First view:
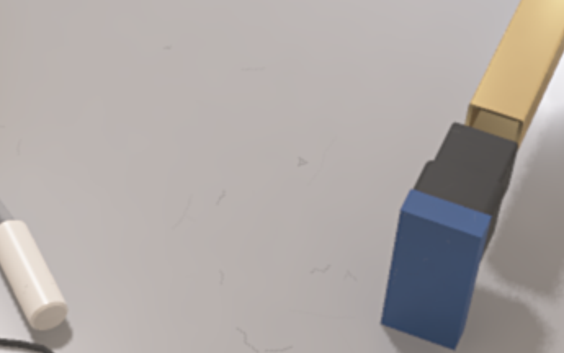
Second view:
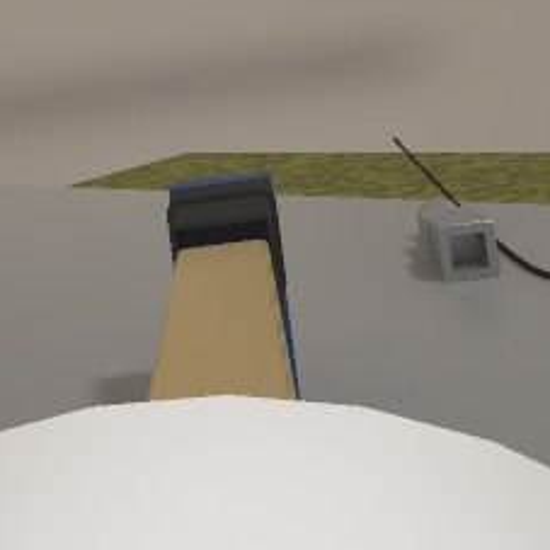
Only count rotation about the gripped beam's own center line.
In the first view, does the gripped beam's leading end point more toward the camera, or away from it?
Toward
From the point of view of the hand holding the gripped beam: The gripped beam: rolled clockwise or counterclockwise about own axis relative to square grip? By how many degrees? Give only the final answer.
Counterclockwise, 7.4°
